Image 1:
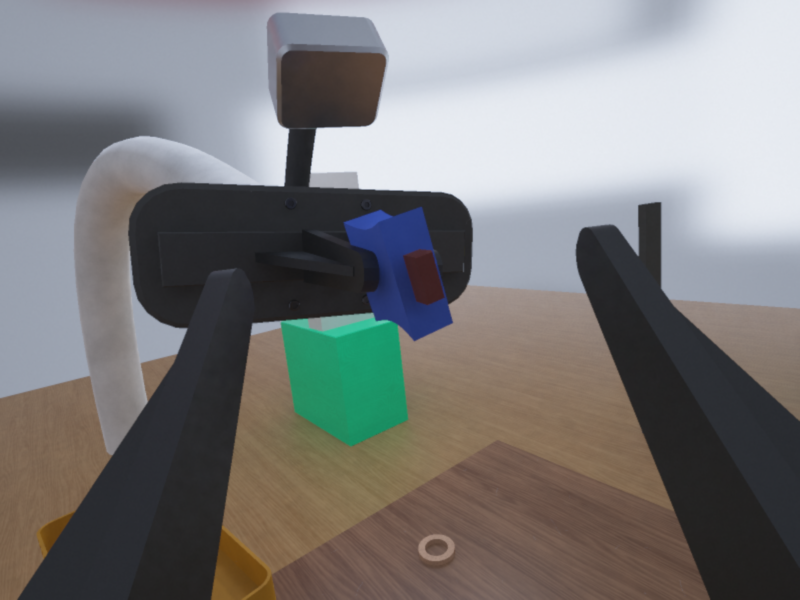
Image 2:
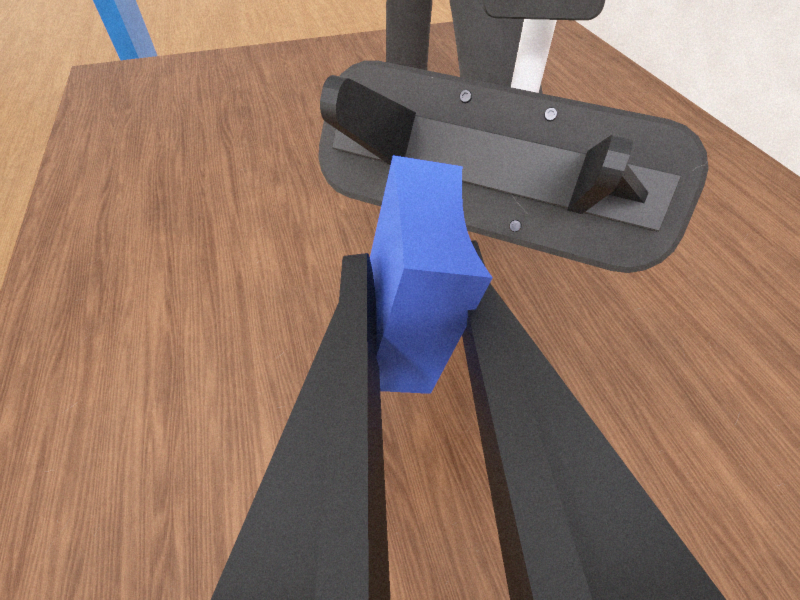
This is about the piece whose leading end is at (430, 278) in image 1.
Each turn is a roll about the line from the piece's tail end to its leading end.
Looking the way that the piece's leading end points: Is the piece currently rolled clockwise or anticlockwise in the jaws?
clockwise
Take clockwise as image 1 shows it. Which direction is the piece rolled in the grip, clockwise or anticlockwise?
anticlockwise
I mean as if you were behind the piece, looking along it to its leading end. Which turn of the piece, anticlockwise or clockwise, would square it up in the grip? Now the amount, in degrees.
18° anticlockwise
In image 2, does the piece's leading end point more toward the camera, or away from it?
away
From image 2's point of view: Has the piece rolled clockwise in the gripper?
yes
